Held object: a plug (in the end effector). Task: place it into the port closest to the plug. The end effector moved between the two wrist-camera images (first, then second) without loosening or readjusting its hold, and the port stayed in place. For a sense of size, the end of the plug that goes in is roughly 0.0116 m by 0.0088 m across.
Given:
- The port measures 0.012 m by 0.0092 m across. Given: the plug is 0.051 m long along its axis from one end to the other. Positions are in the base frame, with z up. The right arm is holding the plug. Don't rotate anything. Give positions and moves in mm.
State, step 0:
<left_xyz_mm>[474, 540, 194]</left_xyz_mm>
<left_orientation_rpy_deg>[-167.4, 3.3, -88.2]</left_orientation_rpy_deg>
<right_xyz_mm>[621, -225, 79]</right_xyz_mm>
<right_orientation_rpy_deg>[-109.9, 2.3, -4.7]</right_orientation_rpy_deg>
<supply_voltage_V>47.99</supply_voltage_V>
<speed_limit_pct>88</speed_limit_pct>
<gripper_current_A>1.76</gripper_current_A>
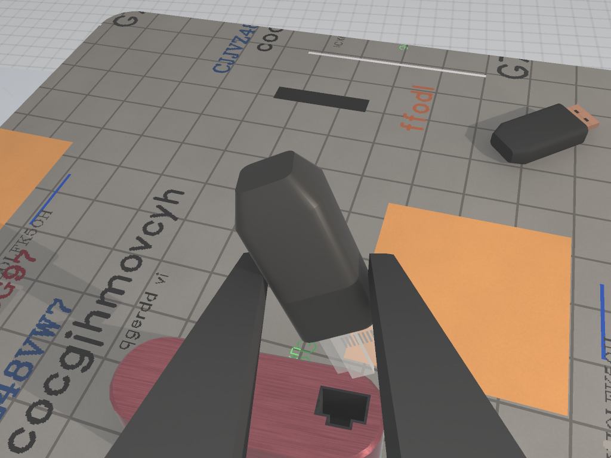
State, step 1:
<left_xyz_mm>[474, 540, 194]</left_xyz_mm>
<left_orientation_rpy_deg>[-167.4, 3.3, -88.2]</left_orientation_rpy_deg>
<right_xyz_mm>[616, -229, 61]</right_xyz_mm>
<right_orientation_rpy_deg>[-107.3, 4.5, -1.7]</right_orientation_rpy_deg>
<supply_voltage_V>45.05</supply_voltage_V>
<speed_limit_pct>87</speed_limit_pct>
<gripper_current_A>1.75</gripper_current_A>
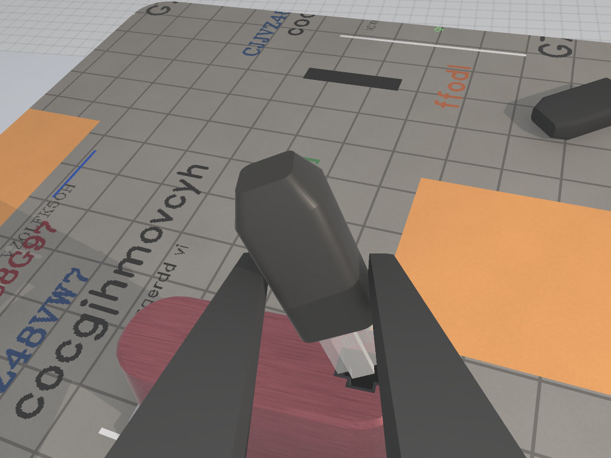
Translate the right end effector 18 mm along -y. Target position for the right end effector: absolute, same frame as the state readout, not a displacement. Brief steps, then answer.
Now at [616, -229, 61]
Move by [0, -18, 0]
x: 616 + 0 = 616
y: -229 - 18 = -247
z: 61 + 0 = 61
Final answer: [616, -247, 61]
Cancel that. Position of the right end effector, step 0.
[621, -225, 79]
